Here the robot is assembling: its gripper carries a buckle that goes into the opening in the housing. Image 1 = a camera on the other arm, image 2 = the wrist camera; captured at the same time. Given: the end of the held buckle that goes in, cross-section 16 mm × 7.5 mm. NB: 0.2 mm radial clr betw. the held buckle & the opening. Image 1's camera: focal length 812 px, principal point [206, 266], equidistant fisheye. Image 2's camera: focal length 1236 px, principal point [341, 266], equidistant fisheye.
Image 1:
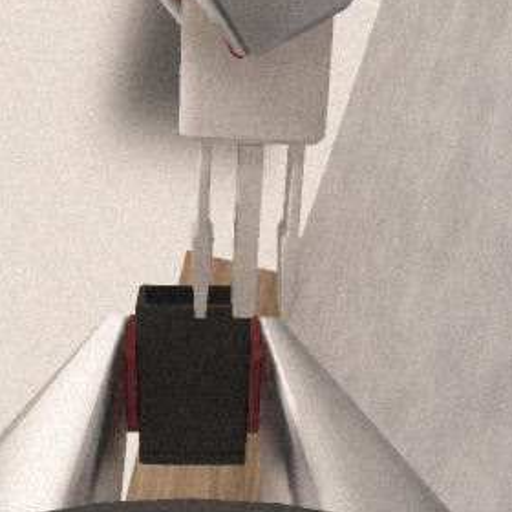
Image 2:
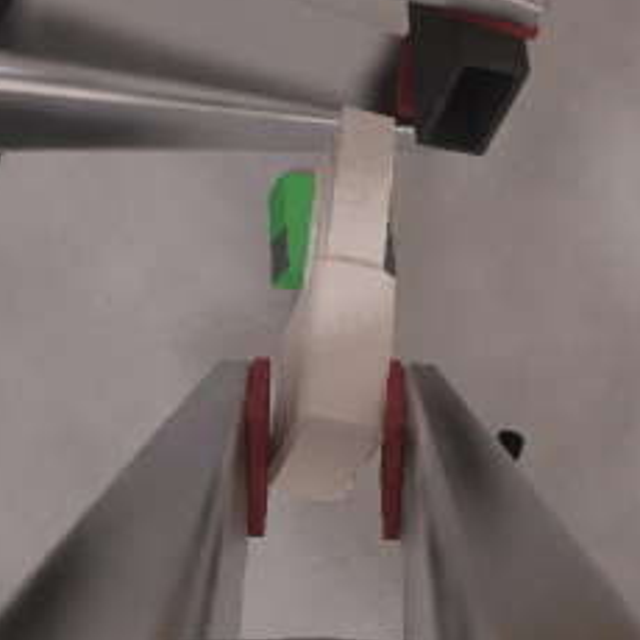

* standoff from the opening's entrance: 4 mm

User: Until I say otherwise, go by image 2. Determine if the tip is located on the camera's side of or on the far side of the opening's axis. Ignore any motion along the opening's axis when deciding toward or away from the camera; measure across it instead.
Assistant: far side

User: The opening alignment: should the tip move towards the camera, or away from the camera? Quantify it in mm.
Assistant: towards, 2 mm
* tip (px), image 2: [355, 144]

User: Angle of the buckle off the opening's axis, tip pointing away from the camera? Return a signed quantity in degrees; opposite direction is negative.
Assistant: 1.0

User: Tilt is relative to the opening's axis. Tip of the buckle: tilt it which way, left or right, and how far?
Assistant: 5.2° to the left
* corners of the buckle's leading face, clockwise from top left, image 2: [344, 105], [396, 119], [366, 181], [317, 169]
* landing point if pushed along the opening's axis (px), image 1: [241, 332]
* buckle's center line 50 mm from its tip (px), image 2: [321, 461]
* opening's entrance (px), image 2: [471, 109]
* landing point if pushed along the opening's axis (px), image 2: [355, 123]

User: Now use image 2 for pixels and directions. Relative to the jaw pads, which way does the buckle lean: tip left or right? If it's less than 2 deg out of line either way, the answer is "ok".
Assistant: right
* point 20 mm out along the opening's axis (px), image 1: [194, 181]
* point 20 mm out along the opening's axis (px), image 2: [482, 220]

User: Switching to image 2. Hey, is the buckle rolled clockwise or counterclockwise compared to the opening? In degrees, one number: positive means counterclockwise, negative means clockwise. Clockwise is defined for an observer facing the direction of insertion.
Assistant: -0.2

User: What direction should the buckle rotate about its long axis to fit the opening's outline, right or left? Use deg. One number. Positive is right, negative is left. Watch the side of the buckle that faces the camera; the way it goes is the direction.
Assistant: -0.2
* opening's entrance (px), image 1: [193, 295]
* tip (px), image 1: [242, 307]

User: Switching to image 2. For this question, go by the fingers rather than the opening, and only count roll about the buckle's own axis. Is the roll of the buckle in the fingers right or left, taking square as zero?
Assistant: right
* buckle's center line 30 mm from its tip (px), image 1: [252, 115]
